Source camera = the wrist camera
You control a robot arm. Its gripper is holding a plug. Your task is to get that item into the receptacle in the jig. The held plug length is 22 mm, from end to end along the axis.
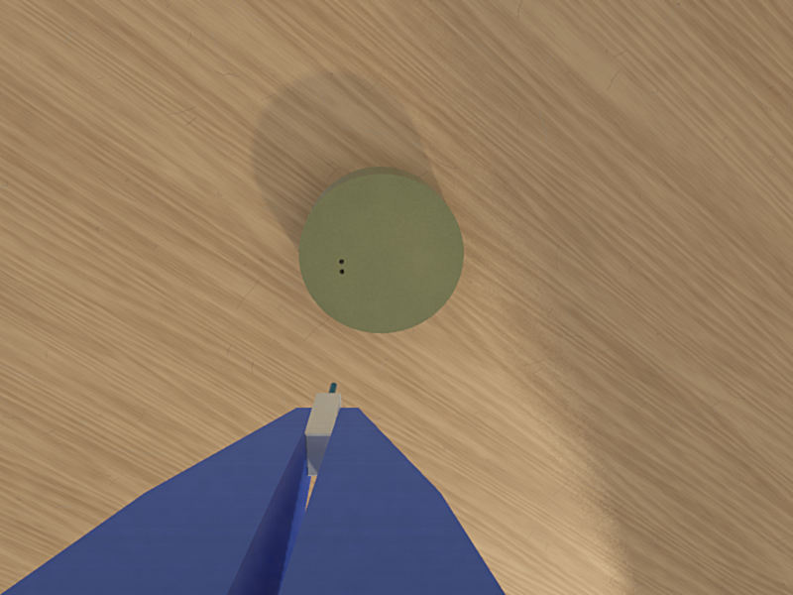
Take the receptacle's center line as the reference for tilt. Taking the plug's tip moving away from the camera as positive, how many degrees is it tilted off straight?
2°

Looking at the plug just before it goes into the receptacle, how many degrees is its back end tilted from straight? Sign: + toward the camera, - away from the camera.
+2°

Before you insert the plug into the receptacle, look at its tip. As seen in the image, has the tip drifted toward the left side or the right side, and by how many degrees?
The right side, 3 degrees

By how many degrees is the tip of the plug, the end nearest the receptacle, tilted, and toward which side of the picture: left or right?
3° to the right

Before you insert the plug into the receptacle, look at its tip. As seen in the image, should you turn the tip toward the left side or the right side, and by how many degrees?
The left side, 3 degrees

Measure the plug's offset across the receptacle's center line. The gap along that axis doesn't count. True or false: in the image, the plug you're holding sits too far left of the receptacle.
False

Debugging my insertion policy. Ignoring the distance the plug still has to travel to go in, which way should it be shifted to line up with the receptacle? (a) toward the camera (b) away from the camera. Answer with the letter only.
a

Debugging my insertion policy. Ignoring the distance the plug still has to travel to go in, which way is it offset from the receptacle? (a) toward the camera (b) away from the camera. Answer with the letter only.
b

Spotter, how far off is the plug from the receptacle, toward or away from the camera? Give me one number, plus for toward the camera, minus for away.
-1 mm
